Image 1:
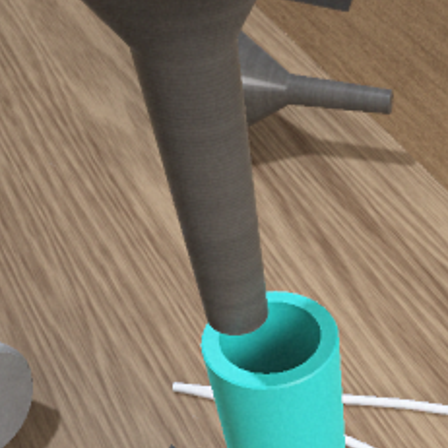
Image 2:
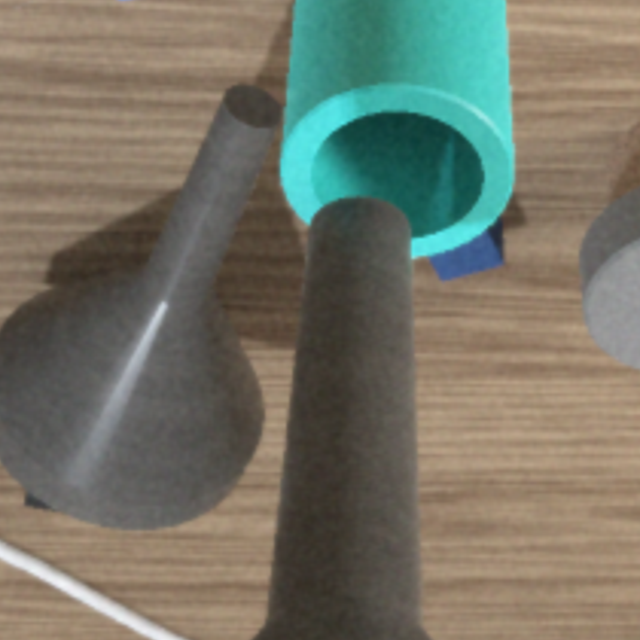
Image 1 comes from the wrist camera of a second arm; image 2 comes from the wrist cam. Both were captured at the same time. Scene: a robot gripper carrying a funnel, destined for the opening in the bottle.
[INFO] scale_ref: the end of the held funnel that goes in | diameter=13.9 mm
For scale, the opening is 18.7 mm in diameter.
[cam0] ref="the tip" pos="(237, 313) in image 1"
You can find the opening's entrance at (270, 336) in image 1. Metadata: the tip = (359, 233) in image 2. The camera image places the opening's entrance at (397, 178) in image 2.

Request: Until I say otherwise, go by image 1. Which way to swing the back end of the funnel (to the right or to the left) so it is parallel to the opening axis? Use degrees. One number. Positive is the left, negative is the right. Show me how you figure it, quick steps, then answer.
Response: Tip at (237, 313)
50 mm back along its center line: (182, 34)
If it were straight, that would be at (182, 34)
The difference has a component of 0.0 px to the right
At about 7.9 px/mm, that's 0.0 / 7.9 = 0.0 mm
Its back end leans asin(0.0 / 50) = 0° that way
Answer: 0
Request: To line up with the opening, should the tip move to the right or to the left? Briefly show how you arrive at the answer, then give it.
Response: Tip at (237, 313), opening at (270, 336)
Gap along the axis ≈ 4.4 mm
Pushed straight in, it lands at (241, 330)
Its miss has a component of 28.0 px to the left
Scale that way ≈ 5.5 px/mm
Offset = 28.0 / 5.5 = 5.1 mm
Answer: Right
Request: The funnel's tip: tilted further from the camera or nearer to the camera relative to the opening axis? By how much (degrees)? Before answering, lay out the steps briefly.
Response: If it were straight, the funnel would be seen about 47° from end-on
It's seen about 47° from end-on
Its back end leans 47 - 47 = 0°
Answer: 0 deg
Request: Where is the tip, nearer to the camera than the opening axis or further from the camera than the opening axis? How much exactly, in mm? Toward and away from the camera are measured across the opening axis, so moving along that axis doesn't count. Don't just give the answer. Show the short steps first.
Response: Image 1: tip at (237, 313), opening at (270, 336)
Image 2: tip at (359, 233), opening at (397, 178)
Let g be the gap along the axis, d the offset away from image 1's camera, and s the offset to the right in image 1
s ≈ -5.1 mm
In image 1 it looks 4.8 mm out along the axis: 0.71 g + 0.71 d + 0.02 s = 4.8
In image 2 it looks -4.0 mm across the axis (right is positive): -0.95 d + 0.31 s = -4.0
Solving: g = 4.4 mm, d = 2.5 mm
Answer: Further, 2.5 mm
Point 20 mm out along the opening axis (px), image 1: (256, 250)
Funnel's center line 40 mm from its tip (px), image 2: (347, 543)
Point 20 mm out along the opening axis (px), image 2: (395, 315)
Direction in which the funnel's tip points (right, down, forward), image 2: [-0.02, -0.77, 0.64]
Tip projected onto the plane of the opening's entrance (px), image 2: (361, 204)
